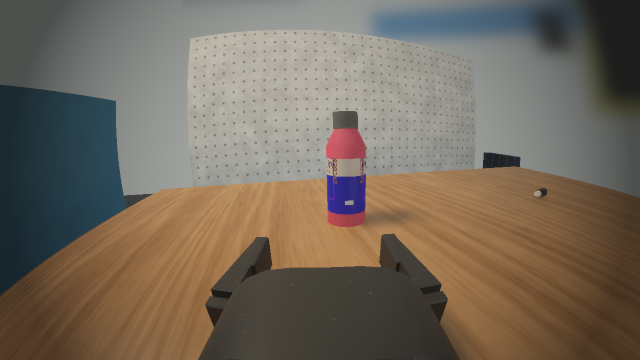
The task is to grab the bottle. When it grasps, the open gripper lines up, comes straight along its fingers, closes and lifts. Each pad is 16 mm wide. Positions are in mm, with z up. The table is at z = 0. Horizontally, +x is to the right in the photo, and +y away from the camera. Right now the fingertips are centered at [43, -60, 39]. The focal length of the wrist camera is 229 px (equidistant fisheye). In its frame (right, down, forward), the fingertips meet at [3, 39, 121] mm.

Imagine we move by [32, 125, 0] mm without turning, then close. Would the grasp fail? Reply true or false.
true

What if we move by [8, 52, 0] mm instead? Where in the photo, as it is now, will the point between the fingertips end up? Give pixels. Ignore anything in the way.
[334, 217]

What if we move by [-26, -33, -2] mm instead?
[267, 292]
